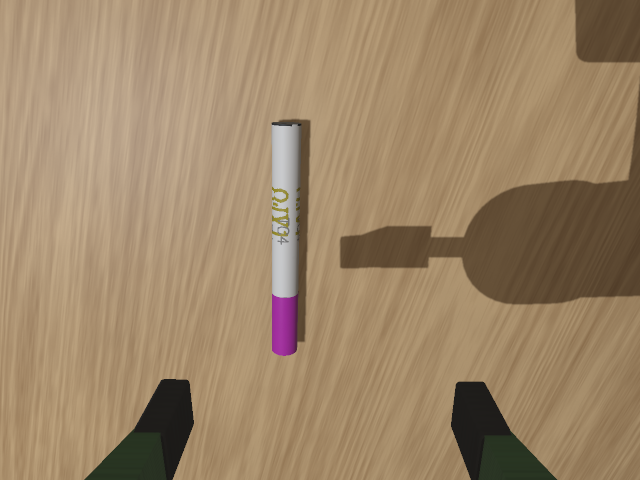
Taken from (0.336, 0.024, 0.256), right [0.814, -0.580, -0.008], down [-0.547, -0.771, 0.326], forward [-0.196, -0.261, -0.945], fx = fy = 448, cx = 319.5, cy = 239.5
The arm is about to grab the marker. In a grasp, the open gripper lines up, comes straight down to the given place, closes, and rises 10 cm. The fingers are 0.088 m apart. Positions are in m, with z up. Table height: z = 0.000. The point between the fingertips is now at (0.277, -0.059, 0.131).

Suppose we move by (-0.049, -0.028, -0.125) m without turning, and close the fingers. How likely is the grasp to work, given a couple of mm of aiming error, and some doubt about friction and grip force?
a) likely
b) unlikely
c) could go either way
a

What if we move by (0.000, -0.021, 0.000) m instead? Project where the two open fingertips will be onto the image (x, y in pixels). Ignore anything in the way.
(230, 442) and (482, 444)

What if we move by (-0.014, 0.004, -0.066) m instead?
(201, 318) and (384, 319)

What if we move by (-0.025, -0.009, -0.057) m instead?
(198, 360) and (384, 361)
